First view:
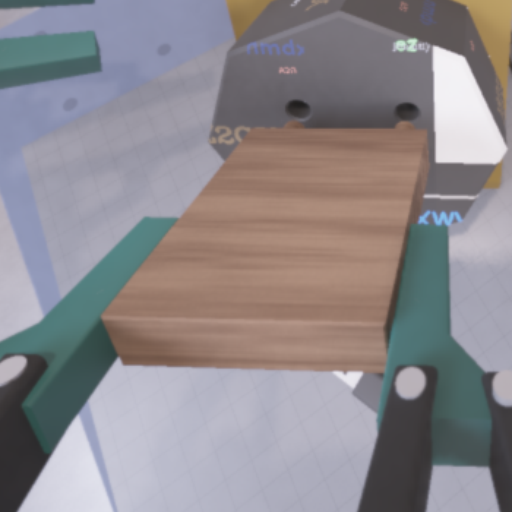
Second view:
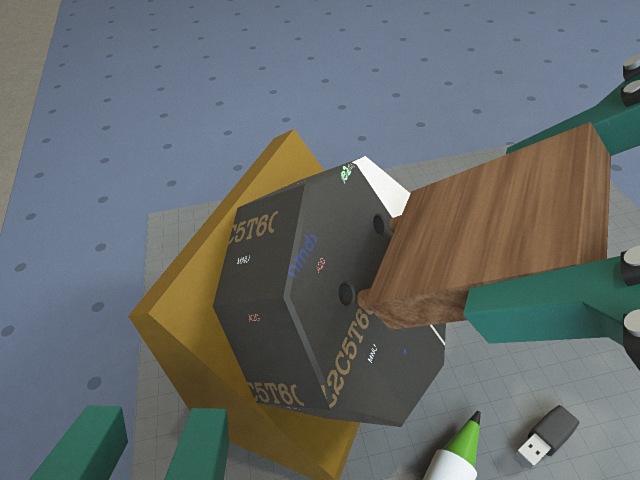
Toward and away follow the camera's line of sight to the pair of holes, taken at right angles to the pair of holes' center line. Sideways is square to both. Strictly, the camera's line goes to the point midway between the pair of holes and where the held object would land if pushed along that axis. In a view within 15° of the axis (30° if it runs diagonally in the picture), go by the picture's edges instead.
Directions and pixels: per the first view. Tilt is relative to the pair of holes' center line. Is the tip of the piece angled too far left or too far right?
Too far right

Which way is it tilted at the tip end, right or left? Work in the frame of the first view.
right

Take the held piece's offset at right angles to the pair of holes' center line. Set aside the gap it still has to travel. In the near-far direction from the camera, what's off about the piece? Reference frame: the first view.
It's too far from the camera.

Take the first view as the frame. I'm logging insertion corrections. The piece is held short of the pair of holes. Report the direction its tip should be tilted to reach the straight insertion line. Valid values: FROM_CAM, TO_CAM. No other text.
TO_CAM

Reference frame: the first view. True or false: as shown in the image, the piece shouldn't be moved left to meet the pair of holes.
False

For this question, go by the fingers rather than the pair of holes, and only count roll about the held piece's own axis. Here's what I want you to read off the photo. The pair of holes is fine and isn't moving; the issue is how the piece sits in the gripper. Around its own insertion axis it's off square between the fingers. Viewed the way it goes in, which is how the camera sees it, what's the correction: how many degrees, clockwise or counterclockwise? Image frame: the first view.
2.1 degrees clockwise

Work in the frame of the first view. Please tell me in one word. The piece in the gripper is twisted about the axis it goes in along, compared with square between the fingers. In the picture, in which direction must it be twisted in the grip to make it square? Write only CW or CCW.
CW

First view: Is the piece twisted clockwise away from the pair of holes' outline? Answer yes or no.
No
